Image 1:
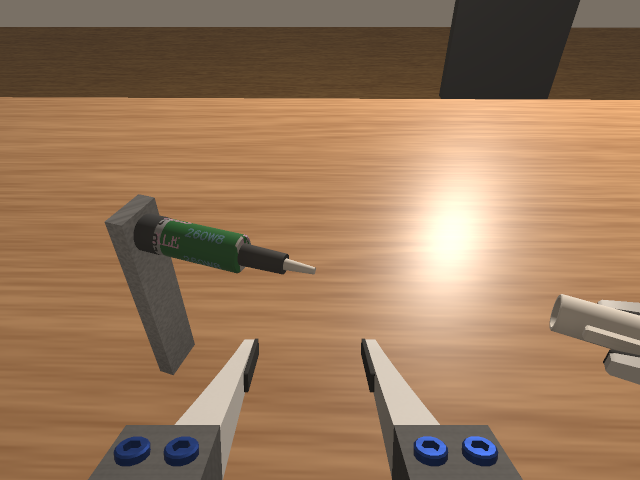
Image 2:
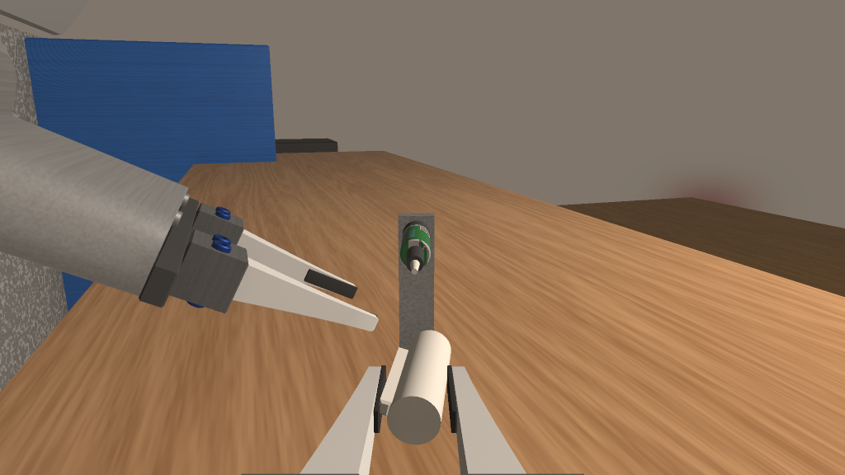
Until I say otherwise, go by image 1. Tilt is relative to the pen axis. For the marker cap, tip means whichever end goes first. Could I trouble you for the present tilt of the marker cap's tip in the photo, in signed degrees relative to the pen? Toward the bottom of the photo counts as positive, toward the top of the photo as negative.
-4°
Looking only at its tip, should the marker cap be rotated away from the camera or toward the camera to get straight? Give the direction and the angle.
Toward the camera, 5°
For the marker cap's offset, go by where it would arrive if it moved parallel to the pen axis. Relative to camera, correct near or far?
Near
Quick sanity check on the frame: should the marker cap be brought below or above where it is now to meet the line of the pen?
Below
